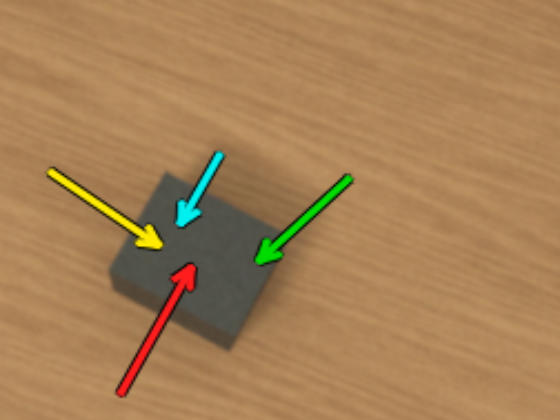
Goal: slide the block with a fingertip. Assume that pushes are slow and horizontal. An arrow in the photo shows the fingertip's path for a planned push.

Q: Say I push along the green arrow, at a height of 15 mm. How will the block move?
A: It slides, and turns clockwise by about 10° (seen from above).
